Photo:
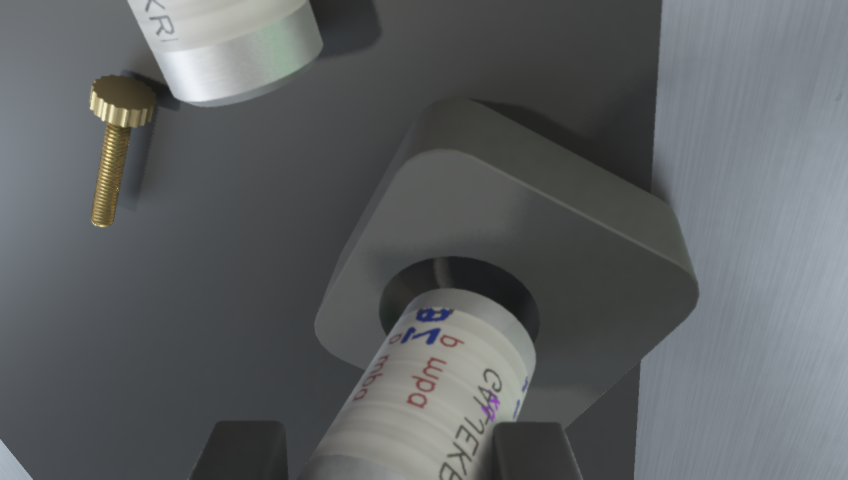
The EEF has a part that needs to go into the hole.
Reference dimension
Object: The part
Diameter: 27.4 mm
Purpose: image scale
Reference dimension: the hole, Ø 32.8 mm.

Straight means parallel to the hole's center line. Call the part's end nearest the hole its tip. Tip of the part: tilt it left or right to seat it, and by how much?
Left by 14.7°
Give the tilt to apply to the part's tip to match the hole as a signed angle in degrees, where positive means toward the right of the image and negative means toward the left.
-14.7°
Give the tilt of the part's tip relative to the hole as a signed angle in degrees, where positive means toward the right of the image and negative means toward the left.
+14.7°
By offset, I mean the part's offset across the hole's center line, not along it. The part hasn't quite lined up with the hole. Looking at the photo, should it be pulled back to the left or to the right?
It should be pulled back to the left.
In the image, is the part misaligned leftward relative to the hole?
No
